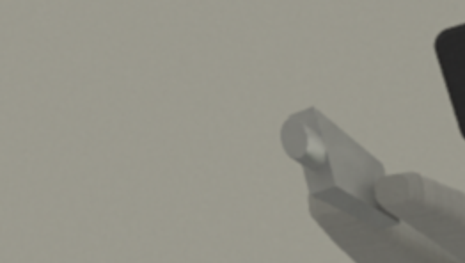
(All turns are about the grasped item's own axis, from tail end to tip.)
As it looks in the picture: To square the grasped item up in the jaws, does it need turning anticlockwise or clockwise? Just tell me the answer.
clockwise
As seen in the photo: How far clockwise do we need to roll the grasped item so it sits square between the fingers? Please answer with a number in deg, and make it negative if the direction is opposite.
10.3
